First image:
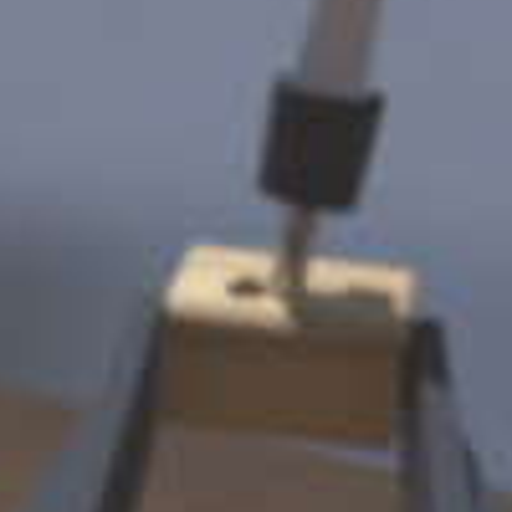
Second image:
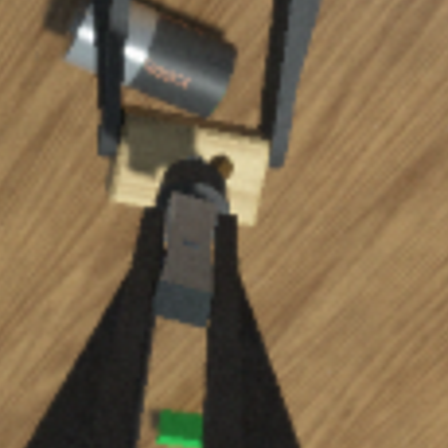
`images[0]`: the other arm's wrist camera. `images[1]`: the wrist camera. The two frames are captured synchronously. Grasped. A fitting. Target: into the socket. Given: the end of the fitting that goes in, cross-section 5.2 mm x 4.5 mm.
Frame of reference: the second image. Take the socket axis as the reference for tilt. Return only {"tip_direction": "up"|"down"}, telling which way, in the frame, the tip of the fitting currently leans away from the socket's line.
{"tip_direction": "up"}
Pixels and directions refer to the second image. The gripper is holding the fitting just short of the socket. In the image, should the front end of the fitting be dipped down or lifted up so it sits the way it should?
down
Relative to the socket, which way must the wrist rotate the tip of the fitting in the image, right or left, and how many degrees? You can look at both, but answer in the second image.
Left, 9 degrees
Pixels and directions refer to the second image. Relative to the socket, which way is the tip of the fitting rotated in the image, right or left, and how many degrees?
Right, 9 degrees
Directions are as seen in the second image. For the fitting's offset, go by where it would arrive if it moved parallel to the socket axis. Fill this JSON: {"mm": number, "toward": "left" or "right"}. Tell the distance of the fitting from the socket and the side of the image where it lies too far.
{"mm": 5, "toward": "left"}
